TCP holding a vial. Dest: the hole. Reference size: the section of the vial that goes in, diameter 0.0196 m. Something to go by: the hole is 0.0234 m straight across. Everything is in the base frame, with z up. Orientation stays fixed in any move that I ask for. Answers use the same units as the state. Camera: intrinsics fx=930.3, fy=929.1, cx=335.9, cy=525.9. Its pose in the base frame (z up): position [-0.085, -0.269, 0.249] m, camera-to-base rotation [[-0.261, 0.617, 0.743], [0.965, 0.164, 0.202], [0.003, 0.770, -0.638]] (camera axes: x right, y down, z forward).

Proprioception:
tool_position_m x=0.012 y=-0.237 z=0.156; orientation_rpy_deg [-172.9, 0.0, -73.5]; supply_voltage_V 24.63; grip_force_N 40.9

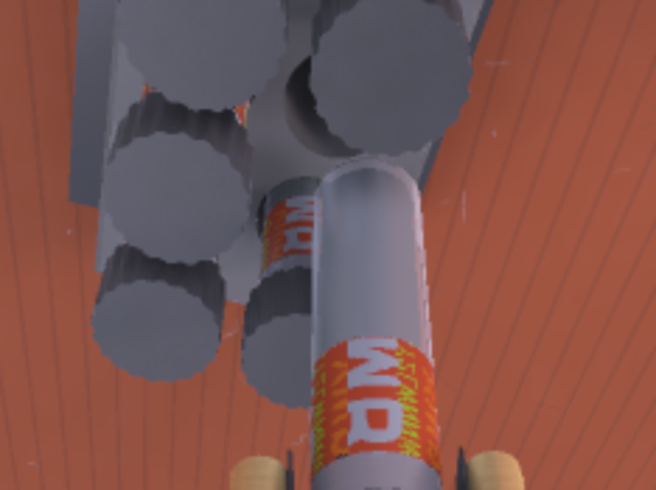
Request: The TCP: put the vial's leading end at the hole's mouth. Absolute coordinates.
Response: x=0.012 y=-0.242 z=0.122

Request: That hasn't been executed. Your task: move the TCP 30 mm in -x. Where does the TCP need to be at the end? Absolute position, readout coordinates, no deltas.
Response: x=-0.018 y=-0.237 z=0.156
